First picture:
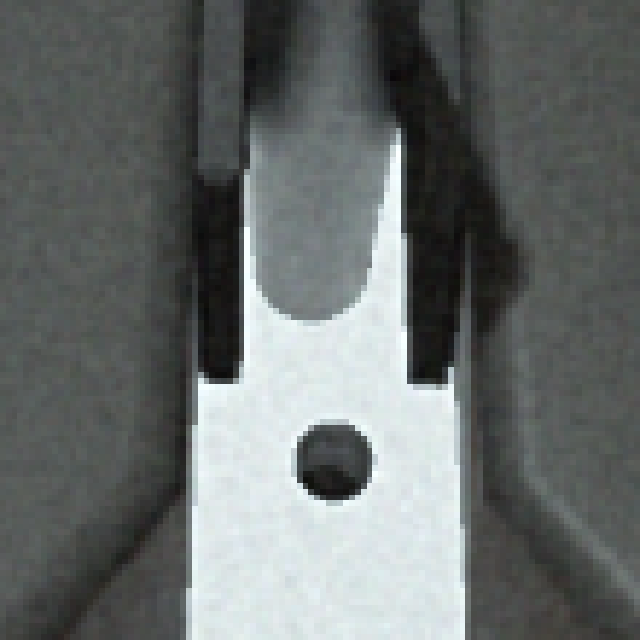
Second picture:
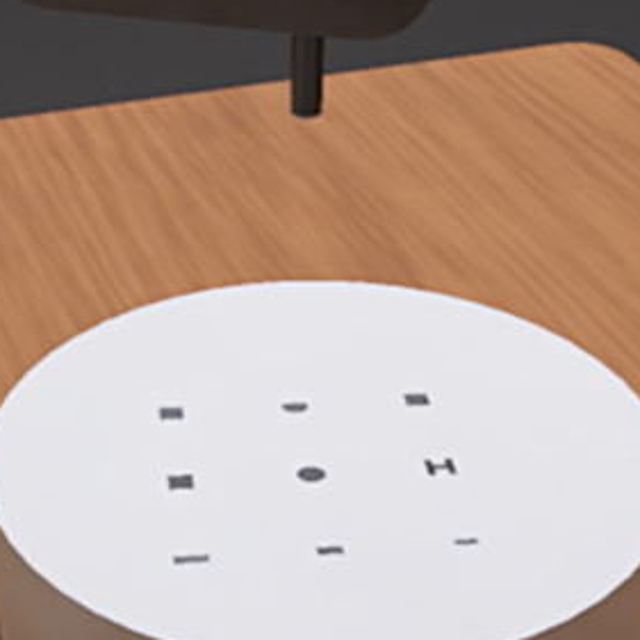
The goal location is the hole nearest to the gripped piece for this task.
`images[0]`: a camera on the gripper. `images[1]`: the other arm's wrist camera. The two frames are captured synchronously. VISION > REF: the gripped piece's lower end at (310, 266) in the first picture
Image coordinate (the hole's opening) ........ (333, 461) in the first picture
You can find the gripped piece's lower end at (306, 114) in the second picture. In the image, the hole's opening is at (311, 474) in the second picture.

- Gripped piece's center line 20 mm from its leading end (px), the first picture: (318, 173)
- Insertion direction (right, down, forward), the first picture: [0.03, 0.30, 0.95]
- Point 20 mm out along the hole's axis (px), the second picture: (313, 385)
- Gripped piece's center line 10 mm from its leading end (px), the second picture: (307, 58)
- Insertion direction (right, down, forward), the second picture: [-0.01, 0.83, 0.56]
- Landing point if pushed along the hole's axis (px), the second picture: (297, 471)
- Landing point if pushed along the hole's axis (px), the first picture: (295, 455)
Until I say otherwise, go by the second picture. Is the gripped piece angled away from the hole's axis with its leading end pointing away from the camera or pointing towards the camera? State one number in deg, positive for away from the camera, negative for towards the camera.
0
